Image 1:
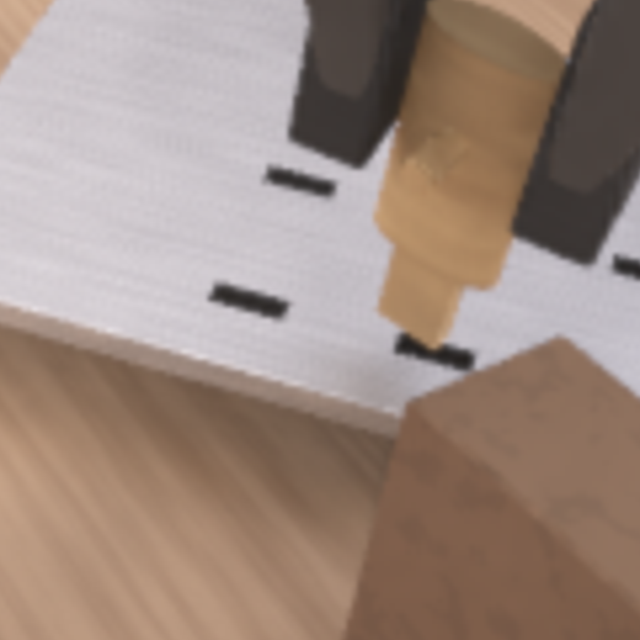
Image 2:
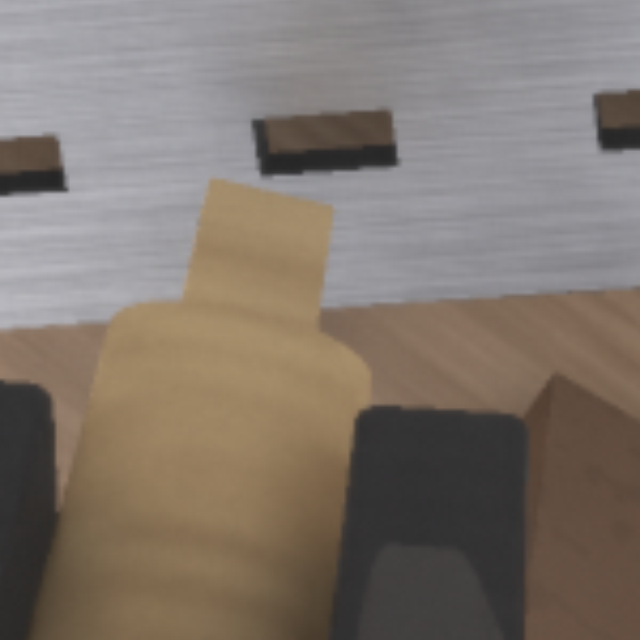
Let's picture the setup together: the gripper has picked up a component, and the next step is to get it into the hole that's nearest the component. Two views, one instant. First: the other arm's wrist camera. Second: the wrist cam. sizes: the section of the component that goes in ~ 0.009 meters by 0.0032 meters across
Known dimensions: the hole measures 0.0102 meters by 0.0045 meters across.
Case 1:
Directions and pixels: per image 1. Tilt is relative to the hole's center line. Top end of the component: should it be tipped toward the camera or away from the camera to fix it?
away

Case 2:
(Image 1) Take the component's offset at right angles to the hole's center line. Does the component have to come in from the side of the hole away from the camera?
No

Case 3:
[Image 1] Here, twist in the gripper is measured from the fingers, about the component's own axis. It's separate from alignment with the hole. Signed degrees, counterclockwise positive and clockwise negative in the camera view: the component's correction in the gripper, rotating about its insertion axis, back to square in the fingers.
12°

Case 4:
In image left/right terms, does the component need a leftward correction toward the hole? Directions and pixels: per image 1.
No

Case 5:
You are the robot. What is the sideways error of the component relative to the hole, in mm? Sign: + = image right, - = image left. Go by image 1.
-4 mm

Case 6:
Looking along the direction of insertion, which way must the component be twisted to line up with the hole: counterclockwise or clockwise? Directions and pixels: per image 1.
counterclockwise
